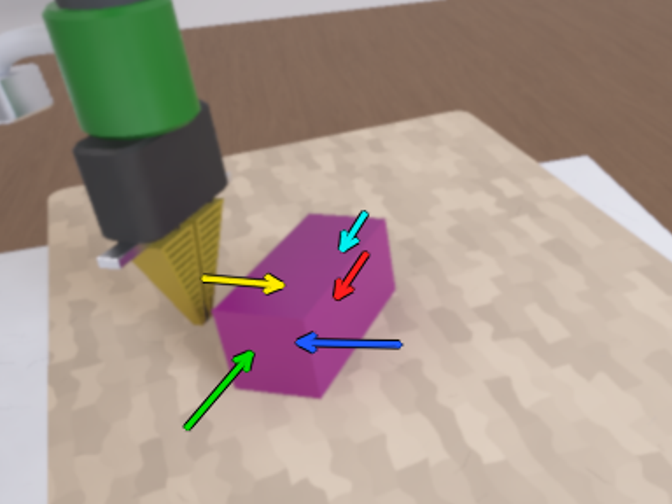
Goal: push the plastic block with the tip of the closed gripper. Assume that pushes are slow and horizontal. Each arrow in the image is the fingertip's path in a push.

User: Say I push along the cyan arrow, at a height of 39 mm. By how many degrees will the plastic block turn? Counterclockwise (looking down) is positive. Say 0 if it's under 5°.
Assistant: 0
